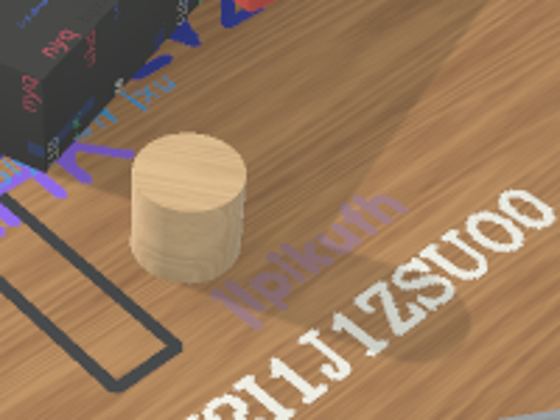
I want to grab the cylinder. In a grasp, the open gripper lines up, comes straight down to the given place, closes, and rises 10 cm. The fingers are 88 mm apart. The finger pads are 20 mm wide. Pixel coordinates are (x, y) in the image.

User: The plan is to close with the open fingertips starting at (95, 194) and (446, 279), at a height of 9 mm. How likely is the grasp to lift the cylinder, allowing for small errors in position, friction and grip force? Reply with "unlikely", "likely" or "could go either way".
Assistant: likely
